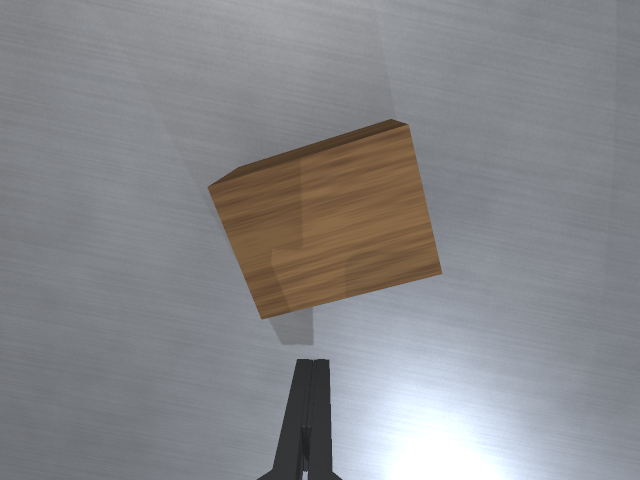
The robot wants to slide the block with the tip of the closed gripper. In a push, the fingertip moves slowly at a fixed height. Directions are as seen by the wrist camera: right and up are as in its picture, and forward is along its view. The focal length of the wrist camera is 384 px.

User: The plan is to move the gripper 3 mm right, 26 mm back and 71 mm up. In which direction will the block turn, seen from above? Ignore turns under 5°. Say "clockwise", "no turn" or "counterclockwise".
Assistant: clockwise
